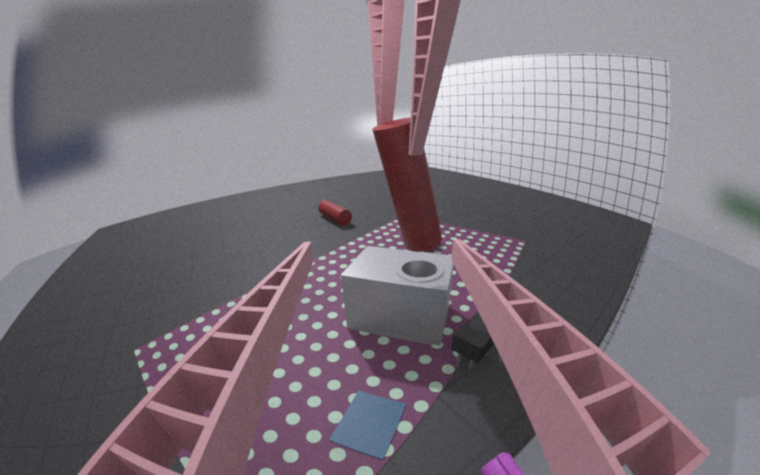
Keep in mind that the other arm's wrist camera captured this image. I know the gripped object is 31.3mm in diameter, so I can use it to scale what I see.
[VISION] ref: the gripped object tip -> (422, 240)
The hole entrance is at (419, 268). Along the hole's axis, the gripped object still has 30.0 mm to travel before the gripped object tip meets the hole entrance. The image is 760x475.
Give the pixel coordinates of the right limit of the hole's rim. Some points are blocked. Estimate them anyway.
(437, 269)
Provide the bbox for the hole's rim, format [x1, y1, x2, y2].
[401, 260, 437, 277]
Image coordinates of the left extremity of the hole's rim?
(401, 267)
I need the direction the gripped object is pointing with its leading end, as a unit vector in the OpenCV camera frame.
[0.26, 0.82, 0.51]
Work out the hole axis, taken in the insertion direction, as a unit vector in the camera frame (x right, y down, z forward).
[0.03, 0.93, 0.38]
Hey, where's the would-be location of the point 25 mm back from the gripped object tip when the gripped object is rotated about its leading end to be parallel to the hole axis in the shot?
(423, 210)
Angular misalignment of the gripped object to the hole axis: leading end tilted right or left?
right
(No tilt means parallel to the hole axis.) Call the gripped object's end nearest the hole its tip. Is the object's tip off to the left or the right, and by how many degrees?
The right, 12°
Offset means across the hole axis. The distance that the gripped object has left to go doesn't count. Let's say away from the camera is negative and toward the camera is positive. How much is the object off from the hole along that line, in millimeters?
+8 mm
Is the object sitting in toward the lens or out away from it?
in
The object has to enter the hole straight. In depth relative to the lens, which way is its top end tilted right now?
Toward the lens
